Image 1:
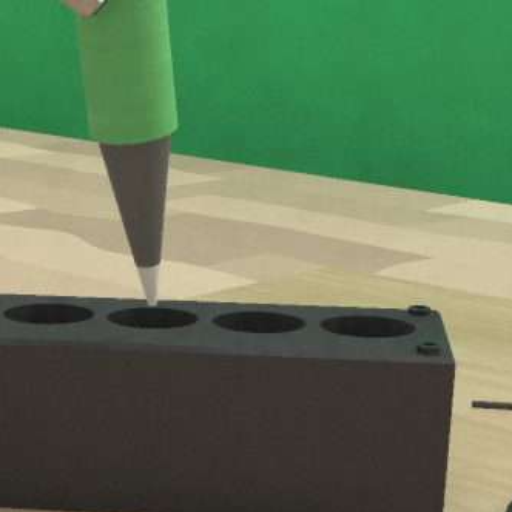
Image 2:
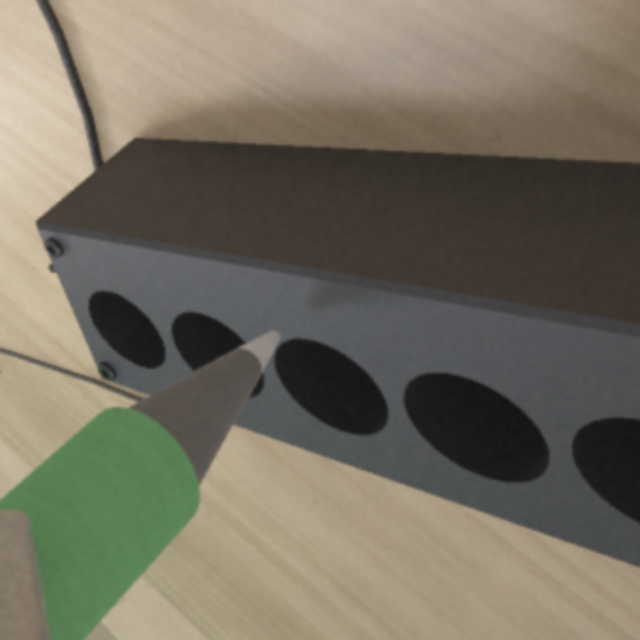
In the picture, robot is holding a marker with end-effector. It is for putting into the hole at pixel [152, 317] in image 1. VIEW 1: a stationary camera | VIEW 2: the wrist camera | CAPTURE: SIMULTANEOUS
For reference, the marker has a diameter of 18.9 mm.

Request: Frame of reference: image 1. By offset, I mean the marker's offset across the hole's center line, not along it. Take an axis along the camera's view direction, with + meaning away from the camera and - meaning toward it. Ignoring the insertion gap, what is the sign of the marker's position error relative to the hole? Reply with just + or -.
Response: -
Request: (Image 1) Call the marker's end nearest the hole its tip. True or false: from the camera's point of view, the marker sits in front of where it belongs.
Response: True
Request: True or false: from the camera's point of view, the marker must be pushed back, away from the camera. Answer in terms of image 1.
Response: True
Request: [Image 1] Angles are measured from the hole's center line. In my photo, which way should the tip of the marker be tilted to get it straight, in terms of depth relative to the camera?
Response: Toward the camera
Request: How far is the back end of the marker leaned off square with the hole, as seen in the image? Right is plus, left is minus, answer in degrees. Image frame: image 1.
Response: -7°
